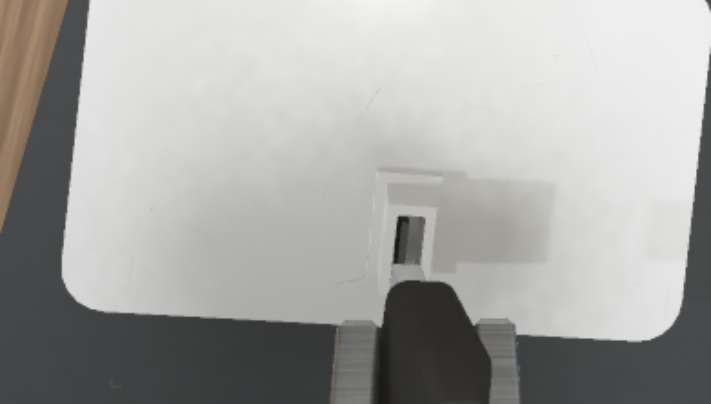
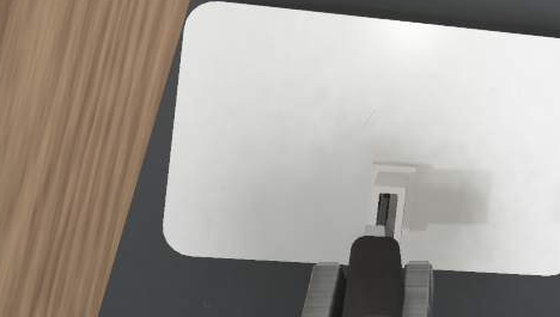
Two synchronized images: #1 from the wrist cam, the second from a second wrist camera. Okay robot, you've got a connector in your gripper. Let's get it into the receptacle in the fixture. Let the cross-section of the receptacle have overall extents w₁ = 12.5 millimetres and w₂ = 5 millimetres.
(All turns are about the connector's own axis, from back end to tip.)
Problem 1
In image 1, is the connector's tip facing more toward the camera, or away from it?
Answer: away

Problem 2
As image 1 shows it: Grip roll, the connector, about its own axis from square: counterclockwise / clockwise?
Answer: clockwise
